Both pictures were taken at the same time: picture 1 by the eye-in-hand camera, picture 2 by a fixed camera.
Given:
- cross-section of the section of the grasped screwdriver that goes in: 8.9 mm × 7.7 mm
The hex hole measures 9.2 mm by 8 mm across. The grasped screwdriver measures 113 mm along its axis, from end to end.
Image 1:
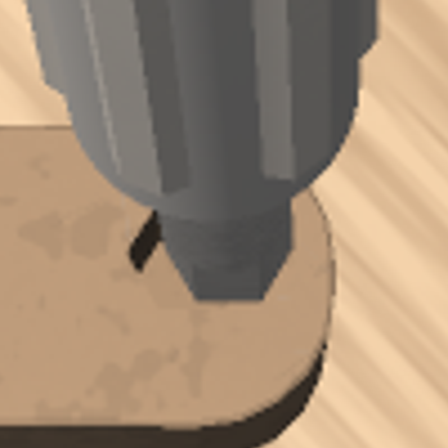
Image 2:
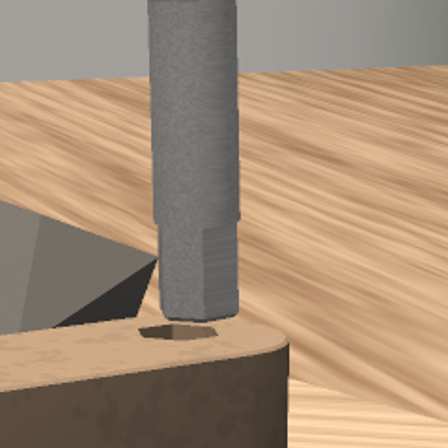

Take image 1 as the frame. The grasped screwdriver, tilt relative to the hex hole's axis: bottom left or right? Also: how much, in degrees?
right, 3°
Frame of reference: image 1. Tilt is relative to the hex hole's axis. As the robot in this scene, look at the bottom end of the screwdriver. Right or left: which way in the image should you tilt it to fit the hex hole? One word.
left
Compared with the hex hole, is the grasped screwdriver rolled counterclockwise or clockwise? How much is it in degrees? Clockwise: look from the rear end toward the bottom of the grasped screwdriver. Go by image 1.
0°
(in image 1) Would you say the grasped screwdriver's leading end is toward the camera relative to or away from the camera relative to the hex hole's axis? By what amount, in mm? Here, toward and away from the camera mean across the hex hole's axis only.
0 mm
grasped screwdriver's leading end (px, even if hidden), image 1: (229, 250)
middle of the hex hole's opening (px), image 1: (191, 254)
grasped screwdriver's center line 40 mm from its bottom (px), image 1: (210, 58)
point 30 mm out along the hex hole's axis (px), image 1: (197, 117)
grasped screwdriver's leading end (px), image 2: (199, 315)
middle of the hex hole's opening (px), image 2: (178, 332)
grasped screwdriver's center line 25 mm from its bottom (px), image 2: (193, 74)
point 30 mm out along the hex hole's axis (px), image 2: (182, 40)
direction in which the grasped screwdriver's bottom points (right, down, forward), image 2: [0.05, 0.95, 0.30]
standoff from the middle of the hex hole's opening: 2 mm
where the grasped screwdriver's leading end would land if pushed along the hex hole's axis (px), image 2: (198, 329)
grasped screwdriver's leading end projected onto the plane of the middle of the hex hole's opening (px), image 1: (228, 256)
